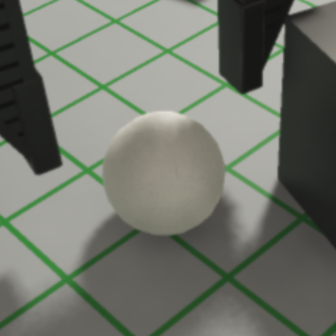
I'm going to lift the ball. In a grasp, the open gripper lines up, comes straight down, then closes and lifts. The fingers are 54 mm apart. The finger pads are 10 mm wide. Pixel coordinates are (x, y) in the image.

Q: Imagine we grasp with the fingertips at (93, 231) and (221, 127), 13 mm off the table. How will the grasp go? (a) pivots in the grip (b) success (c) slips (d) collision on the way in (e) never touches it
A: b
